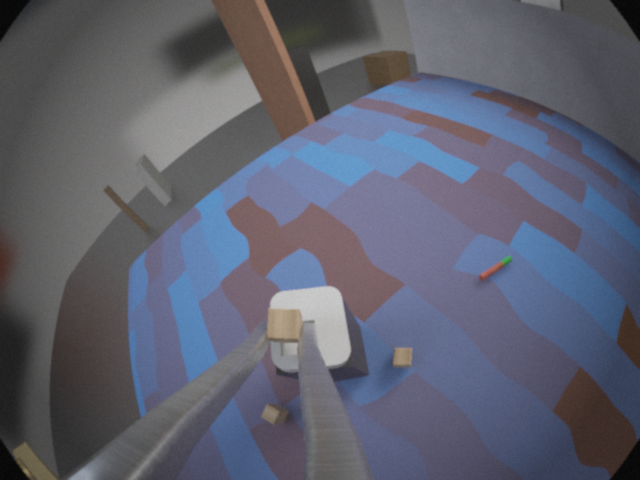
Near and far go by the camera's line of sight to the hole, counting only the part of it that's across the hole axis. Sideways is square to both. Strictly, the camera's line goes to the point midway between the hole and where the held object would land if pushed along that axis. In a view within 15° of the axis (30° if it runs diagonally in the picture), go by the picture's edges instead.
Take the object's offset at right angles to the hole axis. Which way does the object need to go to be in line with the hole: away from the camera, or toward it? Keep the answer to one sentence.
It needs to go toward the camera.

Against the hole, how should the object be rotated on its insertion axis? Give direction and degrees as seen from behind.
Anticlockwise 7°

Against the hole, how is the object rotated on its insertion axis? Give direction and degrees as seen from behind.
Clockwise 7°

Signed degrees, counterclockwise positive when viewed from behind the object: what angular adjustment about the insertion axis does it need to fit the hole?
+7

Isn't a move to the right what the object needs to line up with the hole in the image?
Yes

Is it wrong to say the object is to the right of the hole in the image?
Yes

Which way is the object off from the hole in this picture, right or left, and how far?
Left, 3 mm

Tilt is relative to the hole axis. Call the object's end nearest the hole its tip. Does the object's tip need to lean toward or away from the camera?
It needs to lean toward the camera.
